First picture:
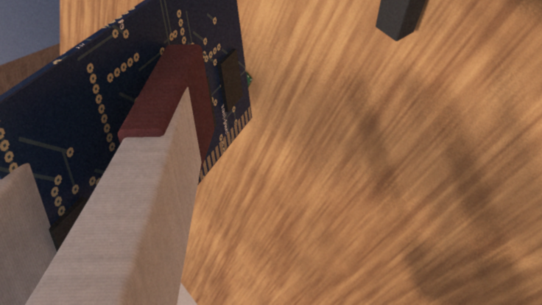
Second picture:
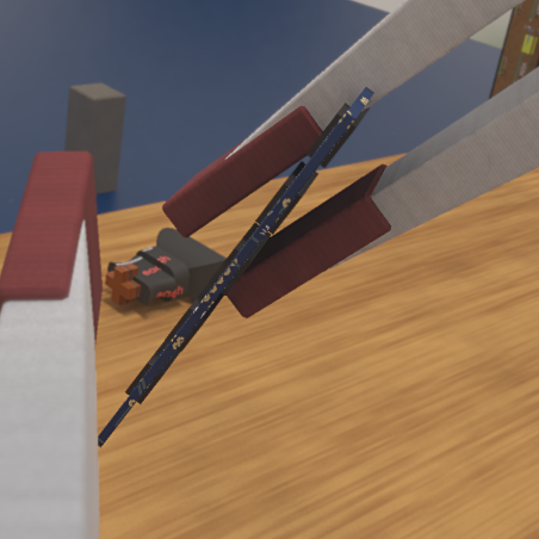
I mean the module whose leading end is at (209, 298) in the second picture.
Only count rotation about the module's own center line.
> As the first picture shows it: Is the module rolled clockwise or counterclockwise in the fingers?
clockwise
